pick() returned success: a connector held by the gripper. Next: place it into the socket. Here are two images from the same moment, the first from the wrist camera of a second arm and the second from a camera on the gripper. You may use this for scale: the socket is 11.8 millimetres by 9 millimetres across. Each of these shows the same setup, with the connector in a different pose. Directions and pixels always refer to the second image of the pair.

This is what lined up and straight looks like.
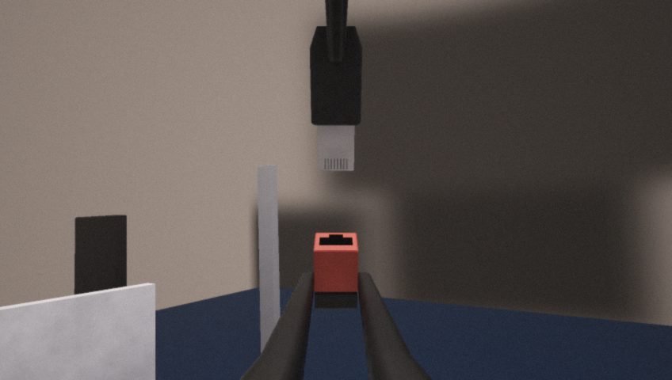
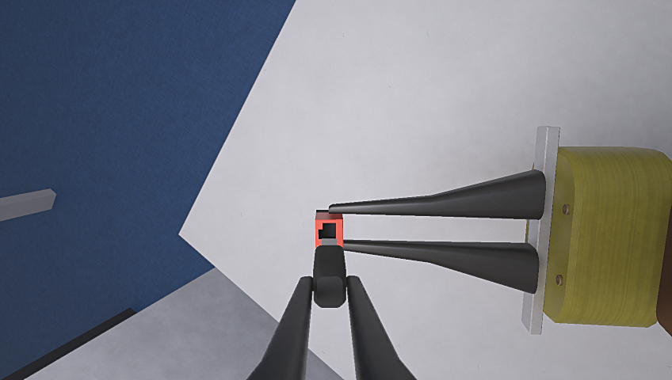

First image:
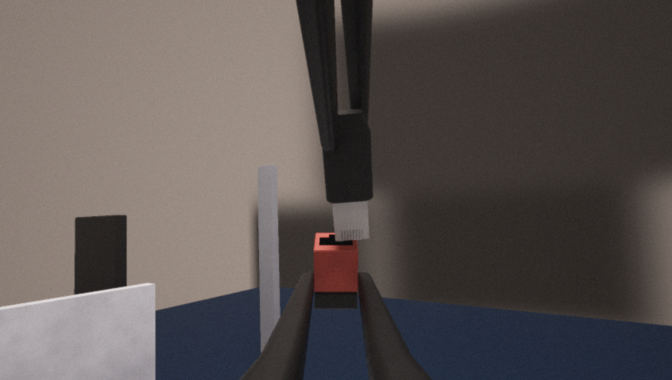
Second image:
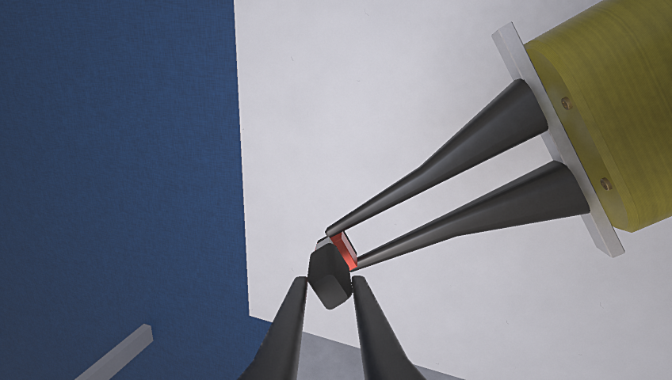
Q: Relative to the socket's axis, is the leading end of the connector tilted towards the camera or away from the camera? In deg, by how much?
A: towards, 2°
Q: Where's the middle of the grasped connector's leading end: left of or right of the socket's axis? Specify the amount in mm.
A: left, 3.3 mm
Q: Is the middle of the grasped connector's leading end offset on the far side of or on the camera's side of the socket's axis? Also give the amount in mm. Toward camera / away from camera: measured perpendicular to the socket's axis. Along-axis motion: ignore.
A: camera's side, 4.4 mm

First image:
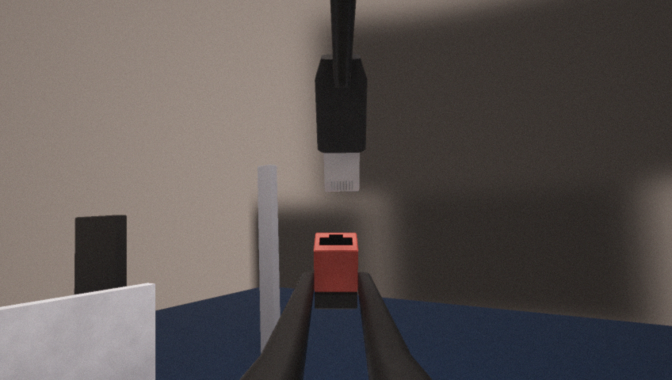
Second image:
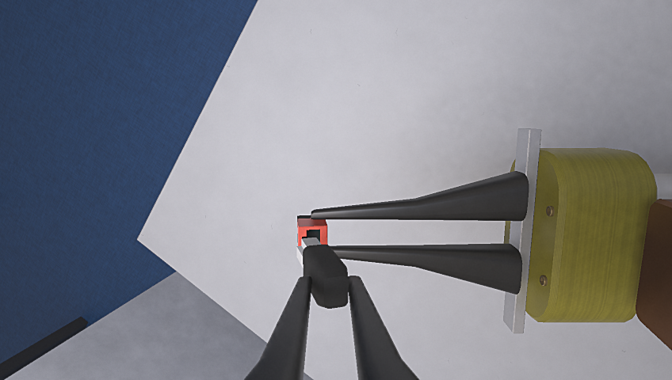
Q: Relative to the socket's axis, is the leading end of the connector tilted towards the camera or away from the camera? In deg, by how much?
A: towards, 2°
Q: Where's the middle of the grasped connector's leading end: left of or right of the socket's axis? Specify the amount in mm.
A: left, 2.8 mm
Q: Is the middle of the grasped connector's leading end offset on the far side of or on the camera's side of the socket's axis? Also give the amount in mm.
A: camera's side, 2.5 mm
